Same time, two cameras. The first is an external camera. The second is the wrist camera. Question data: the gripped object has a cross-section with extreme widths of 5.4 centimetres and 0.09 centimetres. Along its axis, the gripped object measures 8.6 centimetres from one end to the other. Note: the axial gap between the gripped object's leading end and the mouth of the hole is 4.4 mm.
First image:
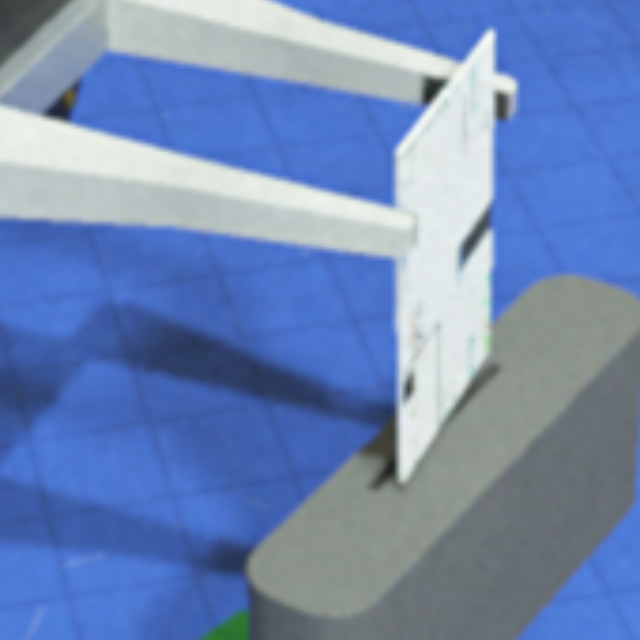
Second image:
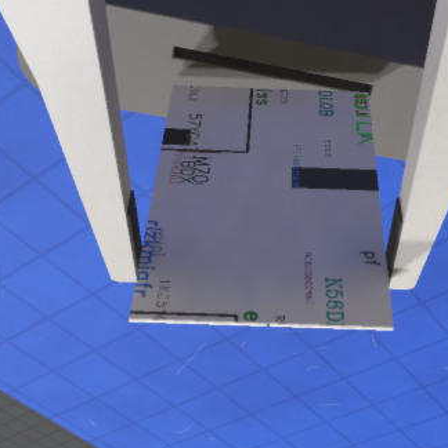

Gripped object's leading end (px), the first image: [445, 414]
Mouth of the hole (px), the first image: [435, 424]
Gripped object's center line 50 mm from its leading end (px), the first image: [446, 231]
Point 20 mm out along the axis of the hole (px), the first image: [436, 353]
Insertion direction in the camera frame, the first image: [0.00, 0.84, 0.55]
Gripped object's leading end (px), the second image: [270, 89]
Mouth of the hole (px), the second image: [274, 71]
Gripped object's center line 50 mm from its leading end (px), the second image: [266, 208]
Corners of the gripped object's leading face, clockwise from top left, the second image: [177, 84], [363, 91], [362, 94], [178, 87]
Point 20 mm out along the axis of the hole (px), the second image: [273, 114]
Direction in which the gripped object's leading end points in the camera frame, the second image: [0.02, -0.77, 0.64]
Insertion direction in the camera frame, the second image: [0.01, -0.77, 0.64]
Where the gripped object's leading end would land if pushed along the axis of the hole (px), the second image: [271, 80]
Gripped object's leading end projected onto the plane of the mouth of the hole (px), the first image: [445, 429]
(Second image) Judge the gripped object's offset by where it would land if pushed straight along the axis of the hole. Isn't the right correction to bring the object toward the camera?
Yes
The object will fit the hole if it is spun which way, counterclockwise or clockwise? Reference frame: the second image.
clockwise
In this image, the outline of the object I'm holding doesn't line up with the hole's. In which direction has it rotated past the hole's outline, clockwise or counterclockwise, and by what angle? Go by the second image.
Counterclockwise, 10°.
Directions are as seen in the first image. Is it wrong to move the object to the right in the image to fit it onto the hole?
Yes
